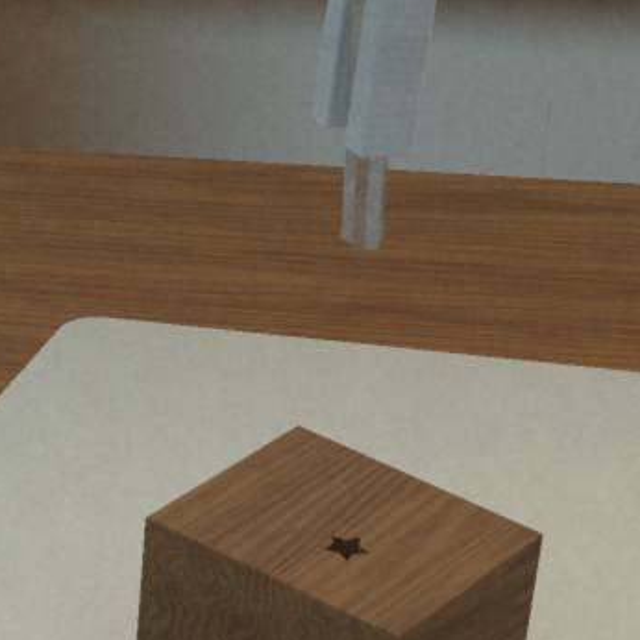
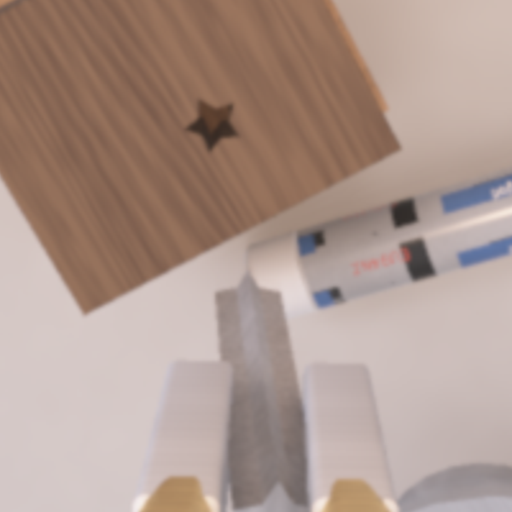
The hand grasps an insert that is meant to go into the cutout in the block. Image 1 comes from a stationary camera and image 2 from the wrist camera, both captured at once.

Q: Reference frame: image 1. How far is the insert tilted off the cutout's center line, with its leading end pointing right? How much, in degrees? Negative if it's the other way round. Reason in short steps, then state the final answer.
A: Leading end at (363, 241)
10 mm back along its center line: (365, 200)
If it were straight, that would be at (367, 198)
The difference has a component of 2.5 px left
At about 4.76 px/mm, that's 2.5 / 4.76 = 0.5 mm
Its rear end leans asin(0.5 / 10) = 3° that way, so its leading end points right
Answer: 3
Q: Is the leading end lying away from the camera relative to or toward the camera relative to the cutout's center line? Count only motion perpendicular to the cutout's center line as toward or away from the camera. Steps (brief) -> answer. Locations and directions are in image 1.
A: Leading end at (363, 241), cutout at (346, 547)
Gap along the axis ≈ 81.7 mm
Pushed straight in, it lands at (326, 564)
Its miss has a component of 19.7 px toward the camera
Scale that way ≈ 2.33 px/mm
Offset = 19.7 / 2.33 = 8.5 mm
Answer: toward
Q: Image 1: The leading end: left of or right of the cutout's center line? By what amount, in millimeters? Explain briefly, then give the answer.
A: Leading end at (363, 241), cutout at (346, 547)
Gap along the axis ≈ 81.7 mm
Pushed straight in, it lands at (326, 564)
Its miss has a component of 17.6 px left
Scale that way ≈ 4.37 px/mm
Offset = 17.6 / 4.37 = 4.0 mm
Answer: left, 4.0 mm
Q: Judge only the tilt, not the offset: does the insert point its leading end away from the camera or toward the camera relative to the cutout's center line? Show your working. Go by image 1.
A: Leading end at (363, 241)
10 mm back along its center line: (365, 200)
If it were straight, that would be at (367, 198)
The difference has a component of 1.5 px toward the camera
At about 2.04 px/mm, that's 1.5 / 2.04 = 0.7 mm
Its rear end leans asin(0.7 / 10) = 4° that way, so its leading end points away from the camera
Answer: away
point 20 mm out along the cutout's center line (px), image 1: (354, 472)
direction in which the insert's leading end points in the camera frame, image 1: [-0.03, 0.80, 0.60]
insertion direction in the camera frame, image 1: [-0.09, 0.83, 0.54]
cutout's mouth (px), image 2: (213, 124)
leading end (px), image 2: (247, 301)
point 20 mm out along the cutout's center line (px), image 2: (212, 147)
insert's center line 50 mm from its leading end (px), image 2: (274, 502)
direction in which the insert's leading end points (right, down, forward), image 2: [-0.08, -0.30, 0.95]
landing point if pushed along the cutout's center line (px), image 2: (241, 162)
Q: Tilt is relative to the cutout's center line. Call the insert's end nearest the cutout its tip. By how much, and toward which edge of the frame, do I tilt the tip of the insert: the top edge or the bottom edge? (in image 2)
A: 5° toward the bottom edge
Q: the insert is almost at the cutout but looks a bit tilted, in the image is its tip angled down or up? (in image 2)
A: its tip is angled up.
